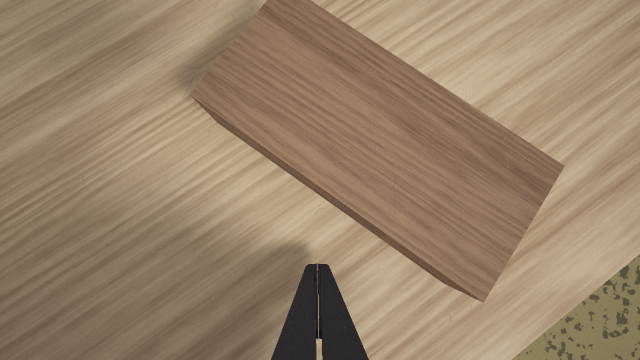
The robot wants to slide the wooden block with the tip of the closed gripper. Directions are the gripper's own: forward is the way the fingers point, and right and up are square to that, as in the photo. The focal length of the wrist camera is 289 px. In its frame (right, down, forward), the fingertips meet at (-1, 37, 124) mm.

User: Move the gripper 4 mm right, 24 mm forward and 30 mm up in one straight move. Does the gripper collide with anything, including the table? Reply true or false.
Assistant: true

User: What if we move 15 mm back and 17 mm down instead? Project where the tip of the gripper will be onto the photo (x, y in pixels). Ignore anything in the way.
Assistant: (318, 324)

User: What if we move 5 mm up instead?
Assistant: (317, 258)
